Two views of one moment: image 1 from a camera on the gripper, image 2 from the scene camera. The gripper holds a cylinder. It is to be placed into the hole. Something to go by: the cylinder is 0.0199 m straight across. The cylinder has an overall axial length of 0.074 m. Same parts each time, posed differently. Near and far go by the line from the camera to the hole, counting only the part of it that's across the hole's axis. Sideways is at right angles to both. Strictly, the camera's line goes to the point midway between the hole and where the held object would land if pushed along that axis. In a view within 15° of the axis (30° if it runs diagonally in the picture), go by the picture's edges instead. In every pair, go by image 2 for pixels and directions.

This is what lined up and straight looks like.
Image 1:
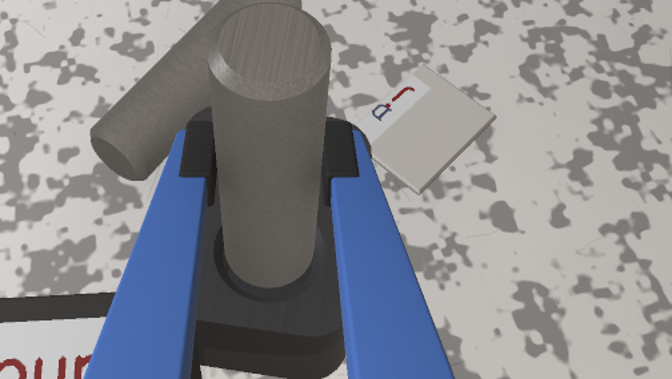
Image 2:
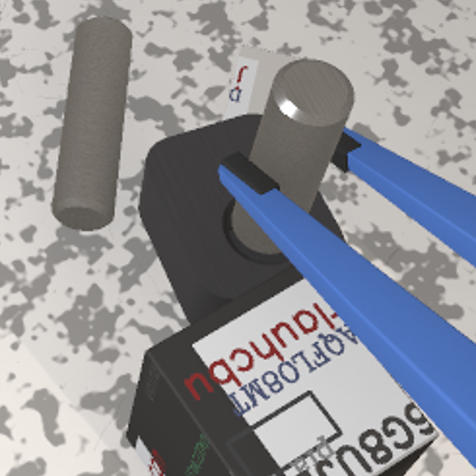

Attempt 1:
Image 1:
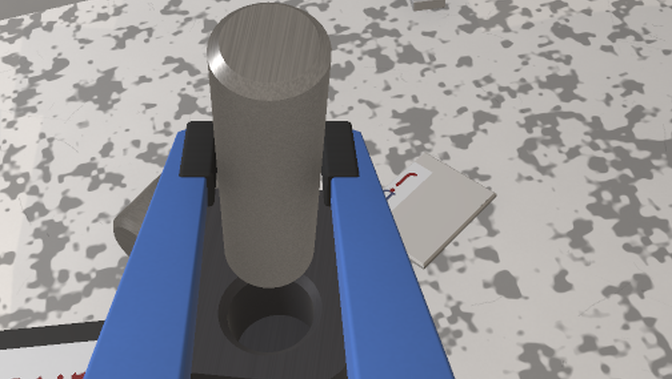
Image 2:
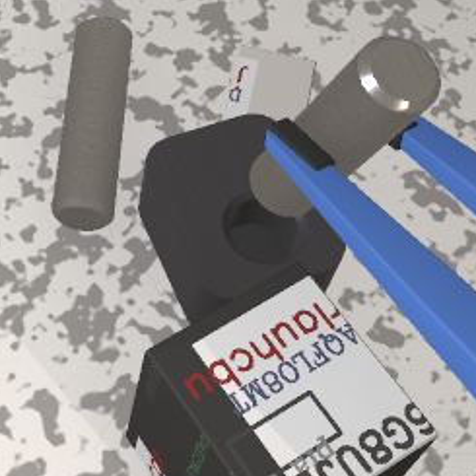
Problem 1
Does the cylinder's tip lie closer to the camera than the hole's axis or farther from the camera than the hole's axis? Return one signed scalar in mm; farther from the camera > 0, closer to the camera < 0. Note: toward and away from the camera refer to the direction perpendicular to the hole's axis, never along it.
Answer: 2.2
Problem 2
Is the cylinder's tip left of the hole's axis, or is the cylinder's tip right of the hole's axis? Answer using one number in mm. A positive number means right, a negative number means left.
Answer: 0.4
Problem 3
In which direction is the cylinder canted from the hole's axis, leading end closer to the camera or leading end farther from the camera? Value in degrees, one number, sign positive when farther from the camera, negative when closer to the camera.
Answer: 2.7
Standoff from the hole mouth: 21.3 mm

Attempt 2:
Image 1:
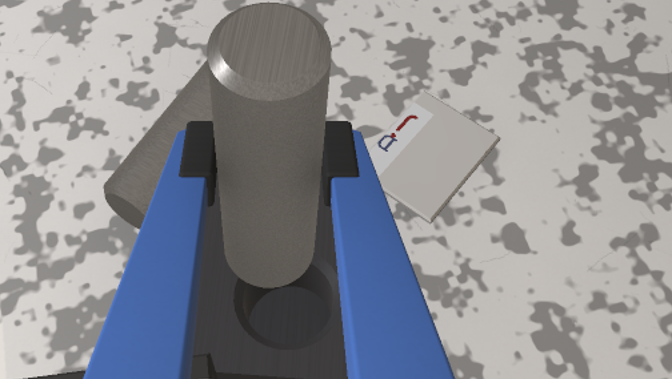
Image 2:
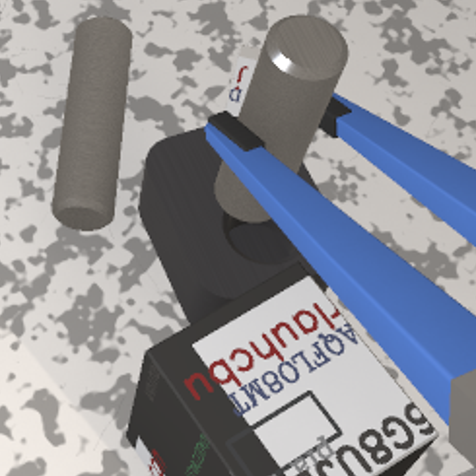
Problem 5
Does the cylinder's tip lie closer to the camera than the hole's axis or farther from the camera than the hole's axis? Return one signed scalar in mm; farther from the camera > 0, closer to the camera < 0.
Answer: 1.8
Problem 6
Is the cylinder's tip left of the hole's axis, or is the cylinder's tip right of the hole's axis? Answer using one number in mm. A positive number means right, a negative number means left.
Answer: -7.4
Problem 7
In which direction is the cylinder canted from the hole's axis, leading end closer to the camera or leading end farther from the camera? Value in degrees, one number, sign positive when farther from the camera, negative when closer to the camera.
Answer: -2.2
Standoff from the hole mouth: 10.8 mm

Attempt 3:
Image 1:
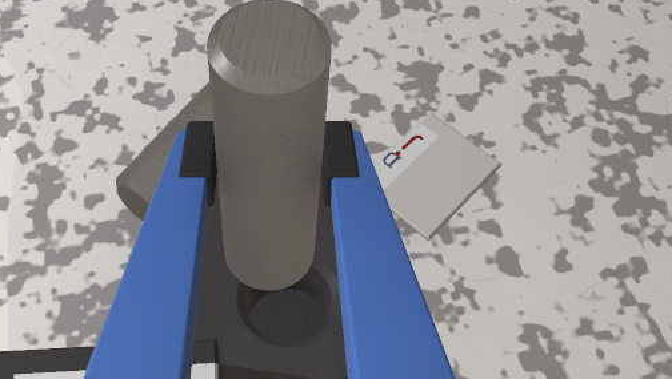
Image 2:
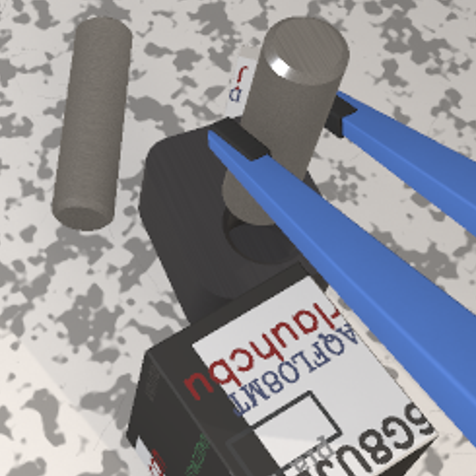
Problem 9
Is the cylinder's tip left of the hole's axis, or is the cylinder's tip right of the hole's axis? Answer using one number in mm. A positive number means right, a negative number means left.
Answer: -4.8
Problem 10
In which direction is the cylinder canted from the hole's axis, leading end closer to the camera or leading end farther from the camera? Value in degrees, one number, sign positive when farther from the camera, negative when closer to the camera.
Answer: 0.0
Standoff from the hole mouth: 18.4 mm
